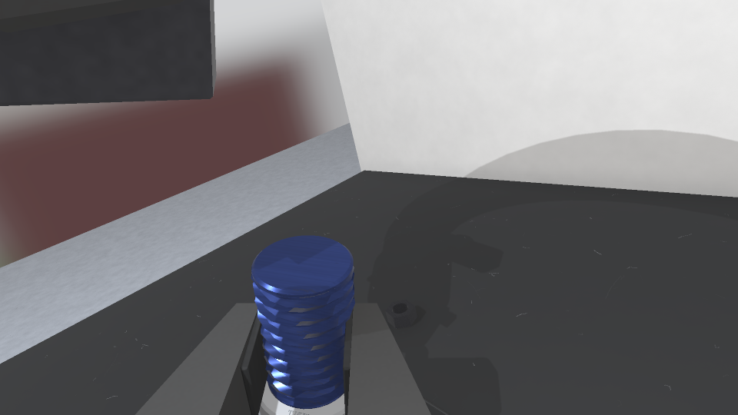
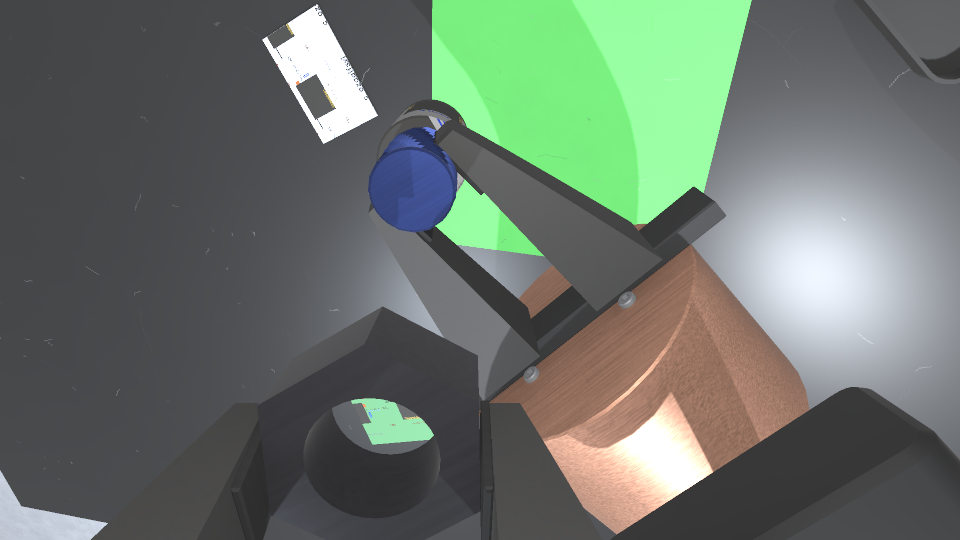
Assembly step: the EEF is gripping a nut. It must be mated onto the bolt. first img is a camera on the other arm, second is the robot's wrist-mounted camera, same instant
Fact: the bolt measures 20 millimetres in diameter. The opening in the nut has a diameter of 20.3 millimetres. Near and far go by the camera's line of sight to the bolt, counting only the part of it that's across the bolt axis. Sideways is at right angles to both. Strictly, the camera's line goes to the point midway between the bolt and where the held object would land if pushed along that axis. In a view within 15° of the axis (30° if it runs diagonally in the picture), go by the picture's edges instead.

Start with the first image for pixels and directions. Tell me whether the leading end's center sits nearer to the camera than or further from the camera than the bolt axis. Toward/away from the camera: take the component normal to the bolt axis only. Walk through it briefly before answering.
The first image: leading end at [57, 77], bolt at [303, 260]
The second image: leading end at [388, 404], bolt at [411, 191]
Let g be the gap along the axis, d the offset away from the first image's camera, and s the offset to the right in the first image
s ≈ -27.3 mm
In the first image it looks 22.0 mm out along the axis: 0.82 g + 0.56 d + 0.11 s = 22.0
In the second image it looks 9.1 mm across the axis (right is positive): -1.0 d + 0.05 s = 9.1
Solving: g = 37.6 mm, d = -10.5 mm
Answer: Nearer
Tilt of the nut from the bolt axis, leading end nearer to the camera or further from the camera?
Nearer
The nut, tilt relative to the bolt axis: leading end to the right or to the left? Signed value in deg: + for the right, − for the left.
-7
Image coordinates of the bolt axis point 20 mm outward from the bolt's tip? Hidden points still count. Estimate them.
[295, 162]
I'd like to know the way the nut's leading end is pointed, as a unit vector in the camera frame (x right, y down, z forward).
[-0.10, 0.92, 0.37]
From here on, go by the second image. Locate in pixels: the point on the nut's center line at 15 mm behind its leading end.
[374, 452]
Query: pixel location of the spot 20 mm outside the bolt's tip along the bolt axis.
[401, 218]
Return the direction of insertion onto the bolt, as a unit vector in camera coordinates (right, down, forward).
[-0.02, -0.38, 0.92]
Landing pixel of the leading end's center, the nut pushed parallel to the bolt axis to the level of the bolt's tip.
[409, 309]
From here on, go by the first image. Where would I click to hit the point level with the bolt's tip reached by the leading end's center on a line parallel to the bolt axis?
[140, 335]
